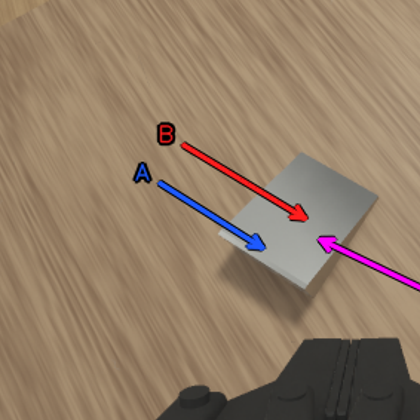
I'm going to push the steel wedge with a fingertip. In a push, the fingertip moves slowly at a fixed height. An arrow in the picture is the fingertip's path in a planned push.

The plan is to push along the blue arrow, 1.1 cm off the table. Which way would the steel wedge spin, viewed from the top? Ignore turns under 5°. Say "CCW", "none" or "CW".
CCW
